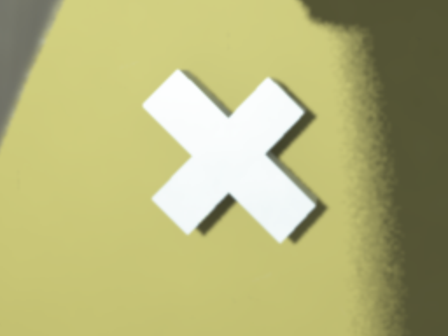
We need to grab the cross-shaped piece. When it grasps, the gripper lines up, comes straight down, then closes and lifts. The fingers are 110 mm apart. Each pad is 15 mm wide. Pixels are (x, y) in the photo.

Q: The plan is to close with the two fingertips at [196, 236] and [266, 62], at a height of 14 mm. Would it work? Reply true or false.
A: true
